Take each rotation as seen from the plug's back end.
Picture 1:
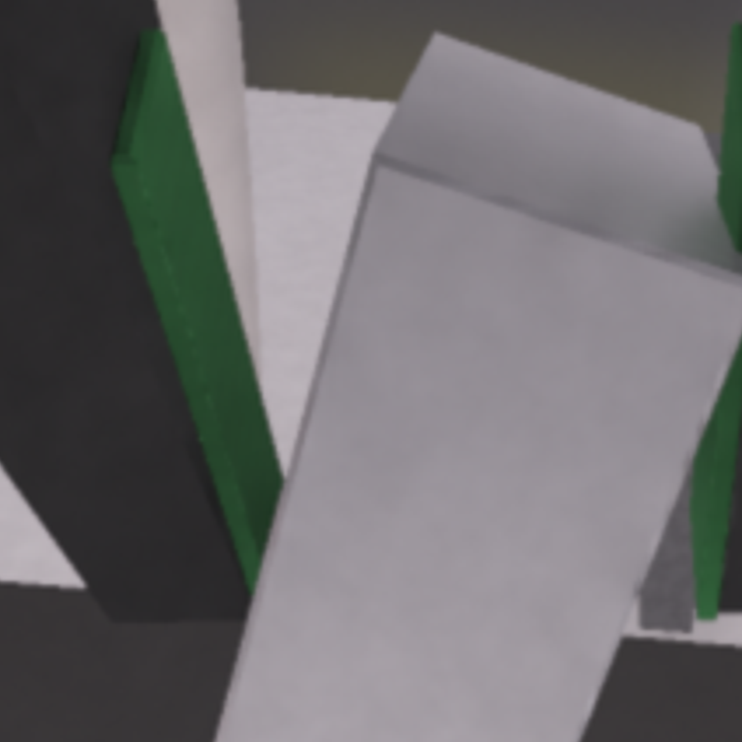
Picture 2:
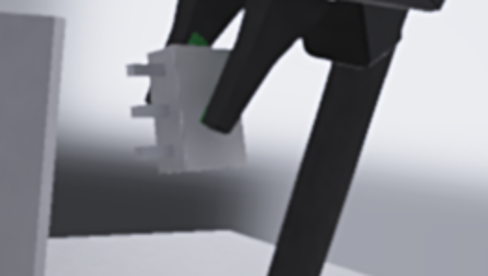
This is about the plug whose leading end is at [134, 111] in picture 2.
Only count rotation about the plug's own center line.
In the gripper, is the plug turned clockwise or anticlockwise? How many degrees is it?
19° clockwise

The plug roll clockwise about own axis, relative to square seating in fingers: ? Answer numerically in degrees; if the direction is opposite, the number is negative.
+19
